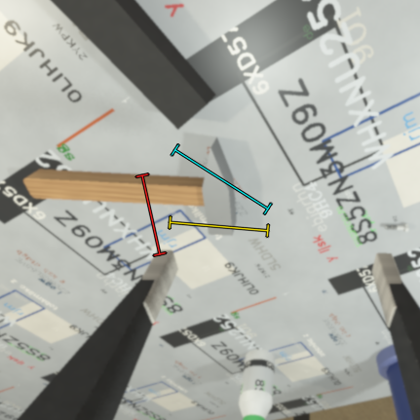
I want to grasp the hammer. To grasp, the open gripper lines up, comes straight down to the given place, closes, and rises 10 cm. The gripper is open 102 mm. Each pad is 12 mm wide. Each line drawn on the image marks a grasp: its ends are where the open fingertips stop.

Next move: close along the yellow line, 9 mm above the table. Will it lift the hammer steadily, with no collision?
Yes
